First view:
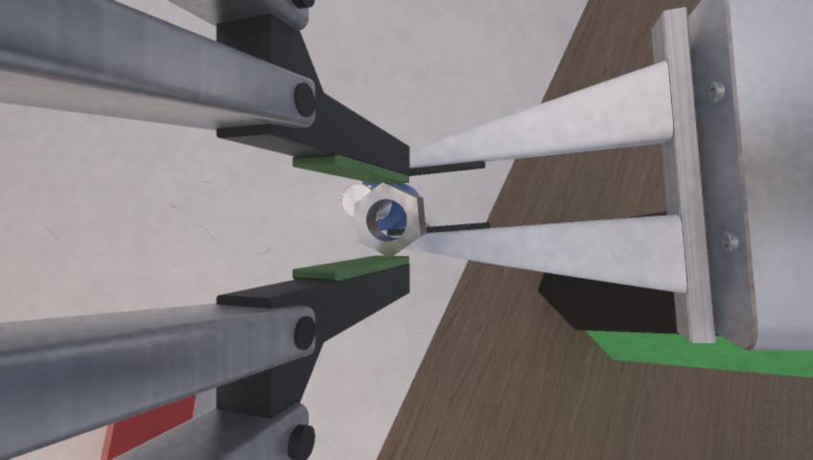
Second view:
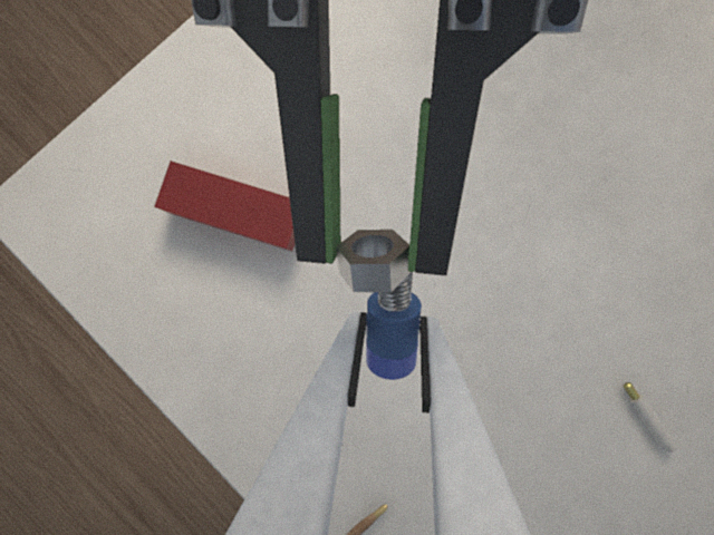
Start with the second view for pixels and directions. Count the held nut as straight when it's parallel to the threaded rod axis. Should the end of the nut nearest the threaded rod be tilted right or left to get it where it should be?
left
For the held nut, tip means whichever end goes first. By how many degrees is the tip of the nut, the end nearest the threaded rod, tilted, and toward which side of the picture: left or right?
5° to the right
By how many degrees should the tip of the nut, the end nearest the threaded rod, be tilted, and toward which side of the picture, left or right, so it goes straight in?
5° to the left
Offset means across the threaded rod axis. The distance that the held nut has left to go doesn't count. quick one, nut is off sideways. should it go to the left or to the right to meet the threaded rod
to the right
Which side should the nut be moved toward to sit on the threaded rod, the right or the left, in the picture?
right
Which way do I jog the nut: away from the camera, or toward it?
away
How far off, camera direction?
10.1 mm too close to the camera.
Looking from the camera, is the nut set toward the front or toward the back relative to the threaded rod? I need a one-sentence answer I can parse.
It is set toward the front.
